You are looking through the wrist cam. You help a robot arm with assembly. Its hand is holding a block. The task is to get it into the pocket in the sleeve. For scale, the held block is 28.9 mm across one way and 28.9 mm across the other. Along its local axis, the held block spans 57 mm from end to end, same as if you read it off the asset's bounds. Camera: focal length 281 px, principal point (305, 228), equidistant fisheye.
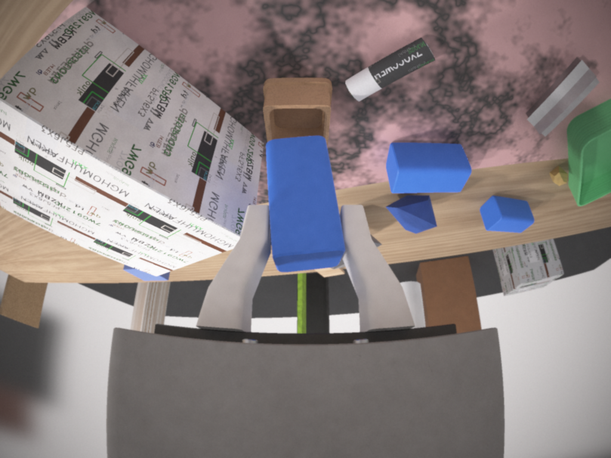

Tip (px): (296, 154)
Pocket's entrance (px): (297, 130)
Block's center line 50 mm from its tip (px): (307, 248)
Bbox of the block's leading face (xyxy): [266, 135, 324, 171]
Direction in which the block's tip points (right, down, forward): [-0.11, -0.92, 0.37]
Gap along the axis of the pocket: 20 mm
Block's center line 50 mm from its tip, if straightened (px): (294, 243)
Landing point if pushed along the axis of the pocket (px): (297, 129)
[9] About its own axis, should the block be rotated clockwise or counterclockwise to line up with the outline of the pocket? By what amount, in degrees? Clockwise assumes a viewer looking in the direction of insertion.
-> Clockwise, 0.2 degrees
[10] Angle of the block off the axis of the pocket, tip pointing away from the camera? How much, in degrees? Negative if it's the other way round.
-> -6.3
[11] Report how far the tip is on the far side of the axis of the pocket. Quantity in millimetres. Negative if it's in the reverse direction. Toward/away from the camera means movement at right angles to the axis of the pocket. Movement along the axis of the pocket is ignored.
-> -1
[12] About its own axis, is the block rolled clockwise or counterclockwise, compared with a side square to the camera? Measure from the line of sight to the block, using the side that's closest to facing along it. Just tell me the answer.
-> Clockwise
